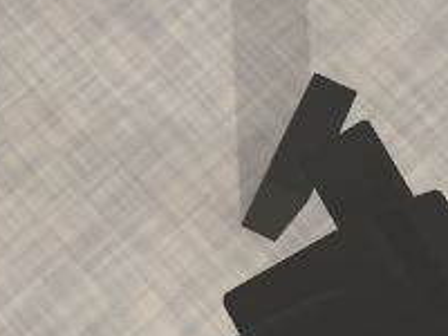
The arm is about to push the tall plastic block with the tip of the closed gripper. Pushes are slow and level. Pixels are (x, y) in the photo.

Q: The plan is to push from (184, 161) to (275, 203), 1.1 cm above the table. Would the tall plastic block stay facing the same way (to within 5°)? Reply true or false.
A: false

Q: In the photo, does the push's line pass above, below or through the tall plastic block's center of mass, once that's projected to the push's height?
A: Below it

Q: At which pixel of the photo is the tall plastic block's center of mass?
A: (292, 166)

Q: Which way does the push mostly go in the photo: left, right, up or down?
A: right
